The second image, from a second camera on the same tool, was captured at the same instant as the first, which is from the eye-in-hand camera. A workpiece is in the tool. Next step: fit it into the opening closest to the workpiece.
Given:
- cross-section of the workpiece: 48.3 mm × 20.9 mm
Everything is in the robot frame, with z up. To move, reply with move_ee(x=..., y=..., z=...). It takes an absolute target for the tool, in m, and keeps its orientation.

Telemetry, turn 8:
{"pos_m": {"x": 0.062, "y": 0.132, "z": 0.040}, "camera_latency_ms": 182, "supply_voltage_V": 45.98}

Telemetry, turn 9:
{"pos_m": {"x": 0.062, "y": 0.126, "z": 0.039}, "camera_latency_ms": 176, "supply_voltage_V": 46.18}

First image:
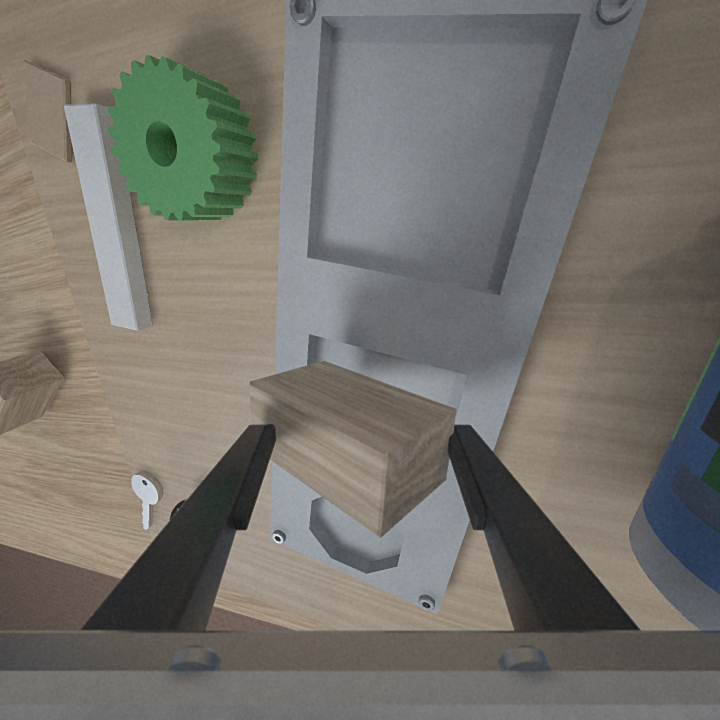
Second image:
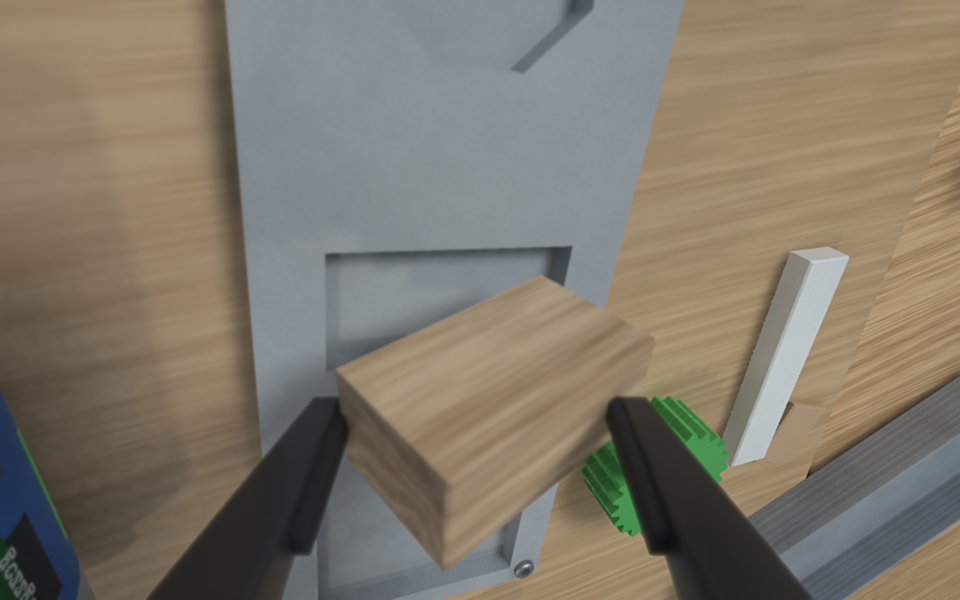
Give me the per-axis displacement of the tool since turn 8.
{"x": 0.000, "y": -0.006, "z": -0.001}
